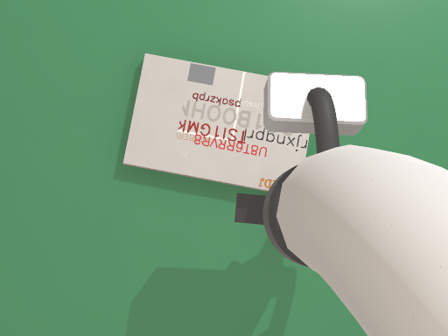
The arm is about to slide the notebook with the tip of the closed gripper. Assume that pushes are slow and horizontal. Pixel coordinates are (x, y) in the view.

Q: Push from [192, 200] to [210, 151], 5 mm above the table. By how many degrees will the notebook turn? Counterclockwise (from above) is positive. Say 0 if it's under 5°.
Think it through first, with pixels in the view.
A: In the view, it goes mostly up.
The center of mass is at [220, 124].
The push's line passes through the center of mass.
Pushing up, through the center of mass, slides it with almost no turn.
Answer: 0
